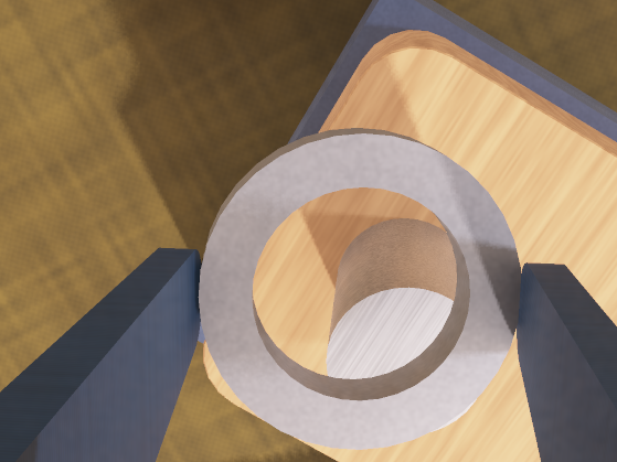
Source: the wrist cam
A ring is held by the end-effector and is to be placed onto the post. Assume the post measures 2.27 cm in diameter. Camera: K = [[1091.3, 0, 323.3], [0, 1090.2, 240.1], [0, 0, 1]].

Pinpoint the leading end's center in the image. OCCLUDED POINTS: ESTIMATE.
(355, 280)
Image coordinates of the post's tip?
(406, 363)
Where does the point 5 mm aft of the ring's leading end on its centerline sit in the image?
(359, 289)
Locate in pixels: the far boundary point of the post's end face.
(405, 435)
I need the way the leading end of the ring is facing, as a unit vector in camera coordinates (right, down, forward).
[-0.07, -0.18, 0.98]
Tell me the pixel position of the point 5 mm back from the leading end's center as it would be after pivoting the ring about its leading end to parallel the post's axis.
(353, 294)
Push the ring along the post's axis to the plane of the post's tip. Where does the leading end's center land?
(358, 244)
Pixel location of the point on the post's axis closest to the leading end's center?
(408, 408)
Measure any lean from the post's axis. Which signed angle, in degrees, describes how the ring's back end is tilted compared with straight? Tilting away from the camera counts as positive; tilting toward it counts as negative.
-7°
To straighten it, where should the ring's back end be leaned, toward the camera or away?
It should be leaned away from the camera.
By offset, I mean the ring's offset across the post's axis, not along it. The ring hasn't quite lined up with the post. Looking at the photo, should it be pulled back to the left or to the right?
It should be pulled back to the right.
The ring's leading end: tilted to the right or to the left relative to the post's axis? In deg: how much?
Left, 7°
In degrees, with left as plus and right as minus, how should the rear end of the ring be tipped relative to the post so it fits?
+7°
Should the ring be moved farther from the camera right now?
Yes
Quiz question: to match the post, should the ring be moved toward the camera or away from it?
Away from it
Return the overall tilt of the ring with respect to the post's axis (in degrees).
10°
